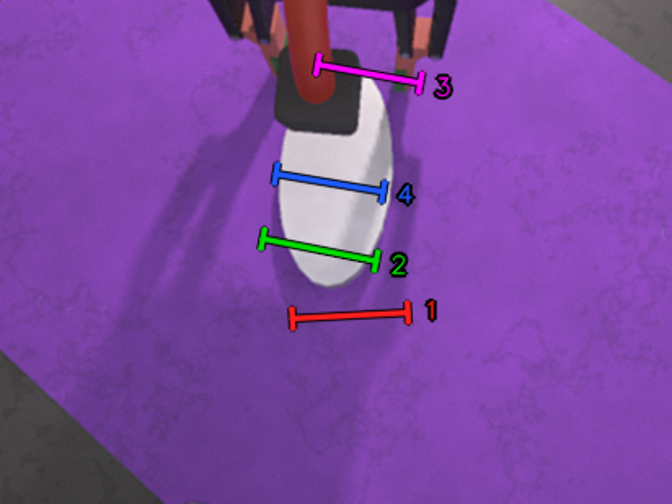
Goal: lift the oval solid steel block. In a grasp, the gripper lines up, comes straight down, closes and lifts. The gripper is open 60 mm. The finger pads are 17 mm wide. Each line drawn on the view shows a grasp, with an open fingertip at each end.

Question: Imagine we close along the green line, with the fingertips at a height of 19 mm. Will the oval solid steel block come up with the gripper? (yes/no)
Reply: no
